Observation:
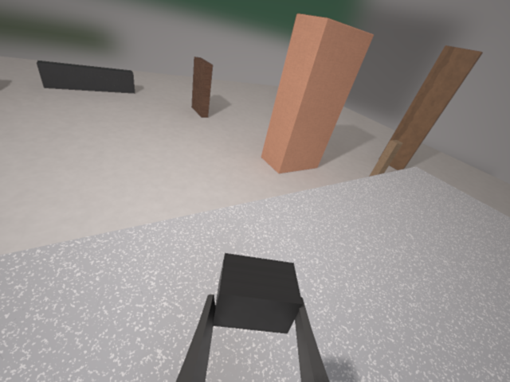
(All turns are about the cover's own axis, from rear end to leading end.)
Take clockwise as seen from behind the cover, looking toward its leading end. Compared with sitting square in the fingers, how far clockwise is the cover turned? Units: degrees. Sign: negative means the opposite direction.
11
